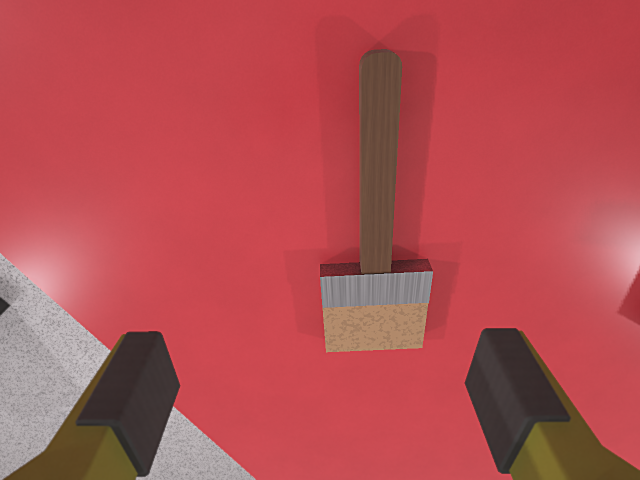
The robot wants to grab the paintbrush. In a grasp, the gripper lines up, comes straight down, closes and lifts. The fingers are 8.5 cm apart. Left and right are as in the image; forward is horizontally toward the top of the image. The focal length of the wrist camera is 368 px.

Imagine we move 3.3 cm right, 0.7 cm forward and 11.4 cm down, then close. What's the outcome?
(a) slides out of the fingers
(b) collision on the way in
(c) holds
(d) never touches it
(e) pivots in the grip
c

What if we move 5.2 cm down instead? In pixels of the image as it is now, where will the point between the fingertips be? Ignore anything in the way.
[321, 252]

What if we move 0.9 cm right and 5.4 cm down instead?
[343, 249]

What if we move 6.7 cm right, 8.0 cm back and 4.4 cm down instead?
[452, 391]

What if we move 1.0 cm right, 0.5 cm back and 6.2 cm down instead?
[343, 249]

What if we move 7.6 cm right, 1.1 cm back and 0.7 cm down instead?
[562, 362]

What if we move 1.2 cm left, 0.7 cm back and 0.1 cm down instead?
[281, 372]

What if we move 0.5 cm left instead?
[305, 358]
